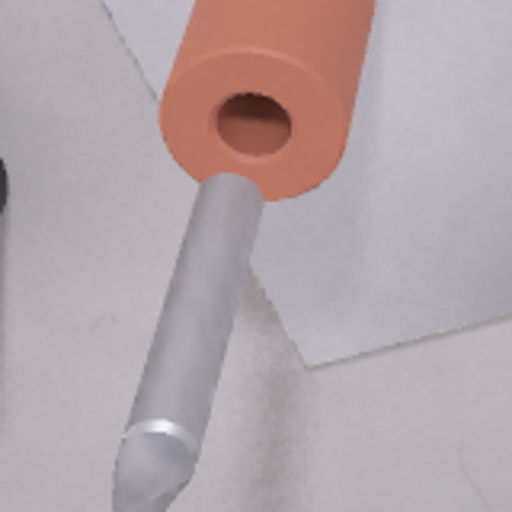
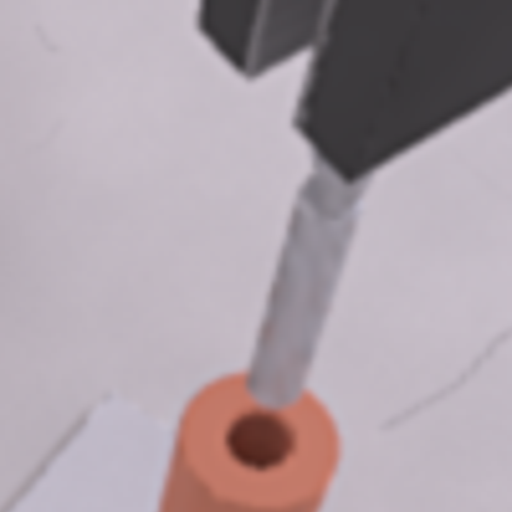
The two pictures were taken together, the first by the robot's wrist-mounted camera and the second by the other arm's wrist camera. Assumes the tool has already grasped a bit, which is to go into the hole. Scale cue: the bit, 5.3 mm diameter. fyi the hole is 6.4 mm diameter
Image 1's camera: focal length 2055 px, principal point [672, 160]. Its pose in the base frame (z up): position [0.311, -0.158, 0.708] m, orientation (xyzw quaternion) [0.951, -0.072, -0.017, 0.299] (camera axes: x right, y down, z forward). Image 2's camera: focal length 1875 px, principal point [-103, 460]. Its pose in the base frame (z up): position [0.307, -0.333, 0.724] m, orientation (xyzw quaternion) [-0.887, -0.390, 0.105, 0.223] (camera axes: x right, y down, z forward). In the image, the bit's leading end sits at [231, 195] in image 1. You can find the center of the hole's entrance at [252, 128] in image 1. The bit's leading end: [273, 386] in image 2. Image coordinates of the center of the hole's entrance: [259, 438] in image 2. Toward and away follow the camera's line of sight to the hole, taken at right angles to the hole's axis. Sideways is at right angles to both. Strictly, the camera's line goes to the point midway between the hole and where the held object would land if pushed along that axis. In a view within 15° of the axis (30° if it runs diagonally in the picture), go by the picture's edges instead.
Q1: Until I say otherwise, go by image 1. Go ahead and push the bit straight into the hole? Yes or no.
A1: Yes. It's lined up and straight, so slide it straight in.
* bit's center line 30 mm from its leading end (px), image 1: [157, 457]
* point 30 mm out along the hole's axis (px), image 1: [187, 362]
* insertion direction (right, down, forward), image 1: [-0.01, -0.57, 0.82]
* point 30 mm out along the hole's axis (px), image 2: [316, 261]
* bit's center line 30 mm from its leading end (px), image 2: [332, 191]
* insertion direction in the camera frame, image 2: [0.01, 0.48, 0.88]
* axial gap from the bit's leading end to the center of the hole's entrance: 9.6 mm
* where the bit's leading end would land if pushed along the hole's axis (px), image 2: [257, 437]
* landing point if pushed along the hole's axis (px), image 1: [250, 129]
